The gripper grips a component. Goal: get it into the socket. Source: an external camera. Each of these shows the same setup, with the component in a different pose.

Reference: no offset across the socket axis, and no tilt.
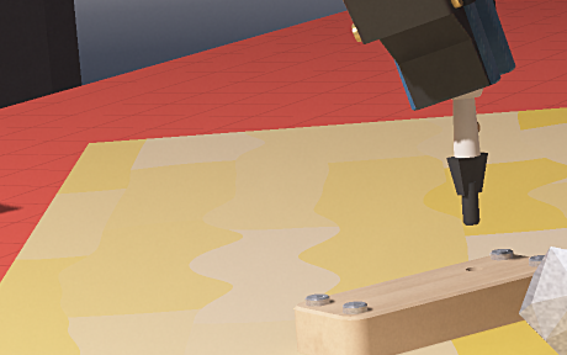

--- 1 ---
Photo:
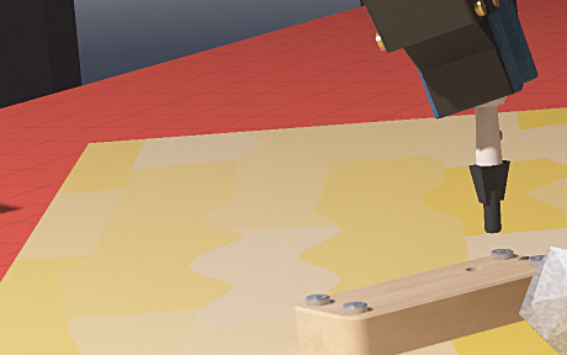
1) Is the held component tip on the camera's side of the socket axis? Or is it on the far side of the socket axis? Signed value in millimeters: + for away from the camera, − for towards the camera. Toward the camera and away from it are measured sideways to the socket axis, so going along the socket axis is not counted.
0.9
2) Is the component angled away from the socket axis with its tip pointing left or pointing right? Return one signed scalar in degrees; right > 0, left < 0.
0
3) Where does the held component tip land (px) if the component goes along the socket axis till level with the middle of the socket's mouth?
(495, 266)

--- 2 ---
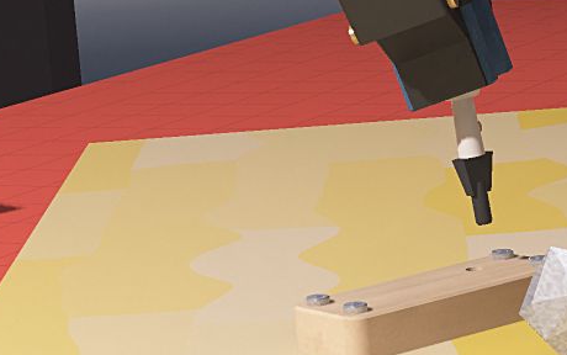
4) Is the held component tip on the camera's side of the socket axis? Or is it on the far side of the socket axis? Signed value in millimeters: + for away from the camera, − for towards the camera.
-0.4
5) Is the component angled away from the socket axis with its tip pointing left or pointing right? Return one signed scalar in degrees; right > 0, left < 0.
7
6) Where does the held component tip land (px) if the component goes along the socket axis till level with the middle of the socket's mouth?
(487, 268)

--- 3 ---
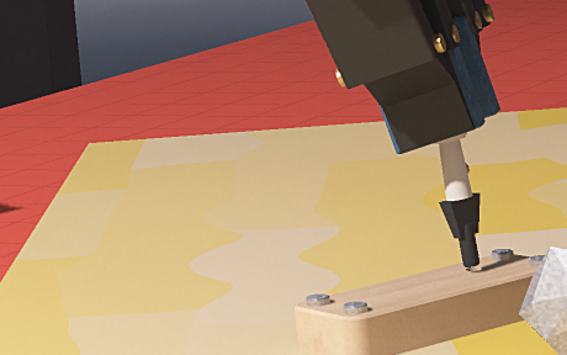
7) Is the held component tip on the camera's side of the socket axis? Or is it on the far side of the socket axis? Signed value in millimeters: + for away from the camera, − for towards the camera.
-3.9
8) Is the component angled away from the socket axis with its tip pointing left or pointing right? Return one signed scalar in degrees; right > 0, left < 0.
7
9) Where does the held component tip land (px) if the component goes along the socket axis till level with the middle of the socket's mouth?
(472, 272)

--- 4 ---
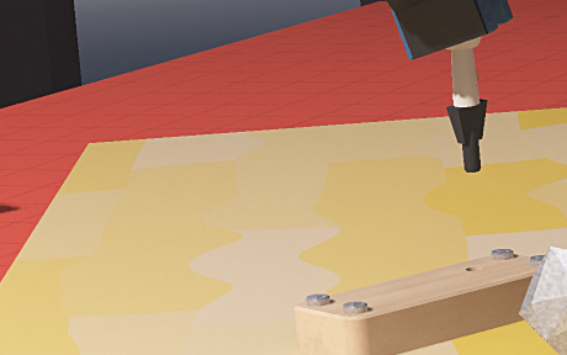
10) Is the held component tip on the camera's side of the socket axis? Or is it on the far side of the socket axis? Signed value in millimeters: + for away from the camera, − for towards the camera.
6.2
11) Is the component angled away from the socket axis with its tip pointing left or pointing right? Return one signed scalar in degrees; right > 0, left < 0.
2
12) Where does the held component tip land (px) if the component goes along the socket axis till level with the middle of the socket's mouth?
(478, 263)

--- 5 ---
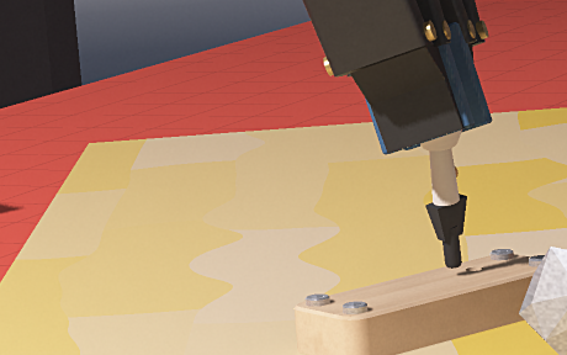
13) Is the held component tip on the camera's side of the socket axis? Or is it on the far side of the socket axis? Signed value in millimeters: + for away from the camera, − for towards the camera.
-7.0
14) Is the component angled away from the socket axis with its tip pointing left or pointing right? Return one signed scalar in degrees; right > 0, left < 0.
3
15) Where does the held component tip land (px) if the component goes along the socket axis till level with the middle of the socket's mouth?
(454, 276)
